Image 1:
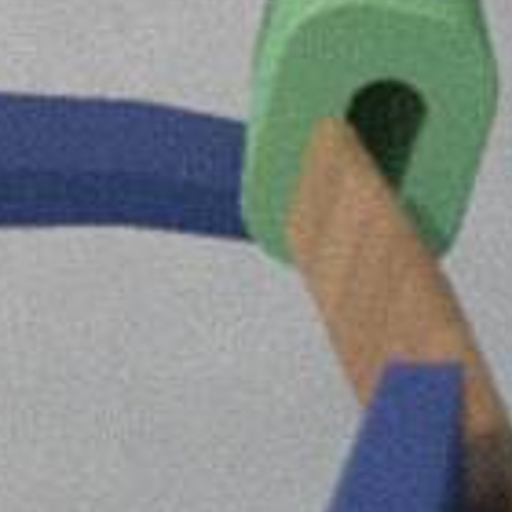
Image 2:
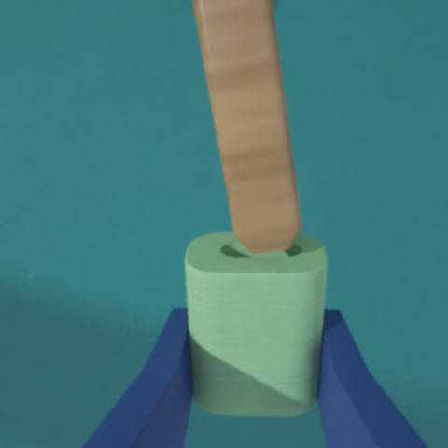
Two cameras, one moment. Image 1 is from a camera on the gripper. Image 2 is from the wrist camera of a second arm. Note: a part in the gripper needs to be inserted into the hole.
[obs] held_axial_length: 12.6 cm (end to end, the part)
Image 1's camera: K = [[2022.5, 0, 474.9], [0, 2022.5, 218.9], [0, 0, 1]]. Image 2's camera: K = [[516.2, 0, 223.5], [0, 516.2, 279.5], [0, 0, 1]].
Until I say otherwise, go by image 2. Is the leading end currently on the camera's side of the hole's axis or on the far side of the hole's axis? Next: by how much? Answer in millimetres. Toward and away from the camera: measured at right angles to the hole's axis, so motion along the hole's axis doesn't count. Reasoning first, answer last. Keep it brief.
Image 2: leading end at (270,249), hole at (260,249)
Image 1: leading end at (314,174), hole at (375,159)
Let g be the gap along the axis, d the offset away from image 2's camera, and s the offset to the right in image 2
s ≈ 2.2 mm
In image 2 it looks -0.1 mm out along the axis: 0.92 g + 0.4 d = -0.1
In image 1 it looks -6.2 mm across the axis (right is positive): 0.94 d - 0.33 s = -6.2
Solving: g = 2.4 mm, d = -5.8 mm
Answer: Camera's side, 5.8 mm

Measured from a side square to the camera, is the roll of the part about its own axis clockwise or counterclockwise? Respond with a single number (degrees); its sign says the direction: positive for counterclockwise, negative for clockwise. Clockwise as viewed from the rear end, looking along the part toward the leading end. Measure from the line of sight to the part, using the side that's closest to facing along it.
-5

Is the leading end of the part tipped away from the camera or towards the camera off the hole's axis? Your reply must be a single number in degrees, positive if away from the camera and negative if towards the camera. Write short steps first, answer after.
If it were straight, the part would be seen about 66° from end-on
It's seen about 73° from end-on
Its rear end leans 73 - 66 = 7° away from the camera, so its leading end points towards the camera
Answer: -7

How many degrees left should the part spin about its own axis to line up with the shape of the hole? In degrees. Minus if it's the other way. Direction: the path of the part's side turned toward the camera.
-3

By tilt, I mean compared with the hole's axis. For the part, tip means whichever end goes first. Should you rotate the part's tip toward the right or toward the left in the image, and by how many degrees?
Toward the left, 9°

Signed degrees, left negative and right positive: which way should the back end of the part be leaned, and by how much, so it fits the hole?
+9°
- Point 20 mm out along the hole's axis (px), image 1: (380,244)
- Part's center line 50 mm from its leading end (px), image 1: (406,351)
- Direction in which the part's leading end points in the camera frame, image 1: [-0.22, -0.30, 0.93]
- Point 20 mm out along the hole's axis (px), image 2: (261,159)
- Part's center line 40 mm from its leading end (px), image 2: (238,44)
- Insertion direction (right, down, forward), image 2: [0.02, 0.89, 0.45]
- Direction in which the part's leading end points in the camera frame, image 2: [0.18, 0.92, 0.34]
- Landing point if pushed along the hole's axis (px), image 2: (270,260)
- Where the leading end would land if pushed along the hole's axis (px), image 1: (314,165)

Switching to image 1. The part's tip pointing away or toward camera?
away
